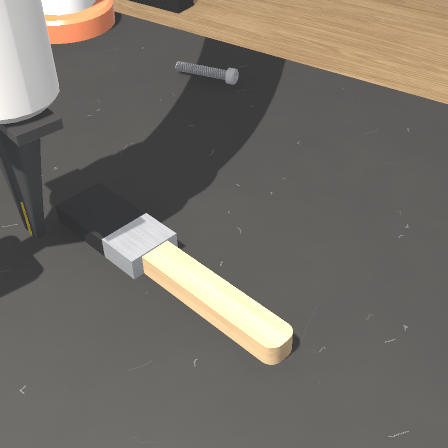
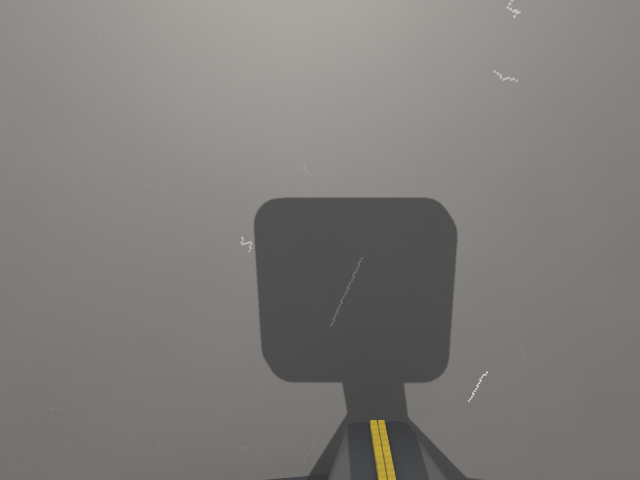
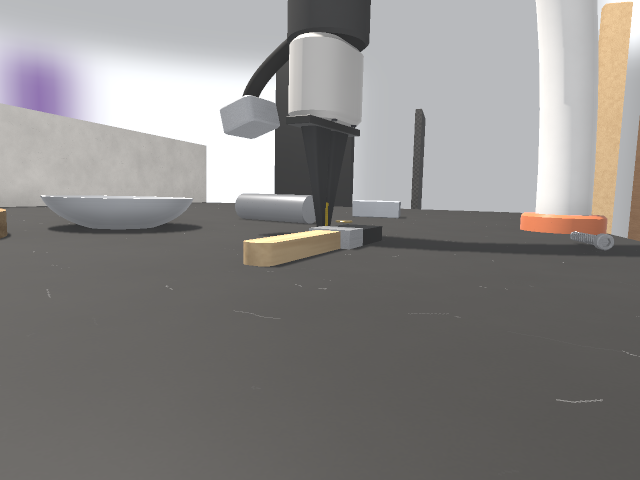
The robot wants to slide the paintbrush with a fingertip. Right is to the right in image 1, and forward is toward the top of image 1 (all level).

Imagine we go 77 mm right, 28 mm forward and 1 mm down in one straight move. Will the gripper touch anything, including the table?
Yes.
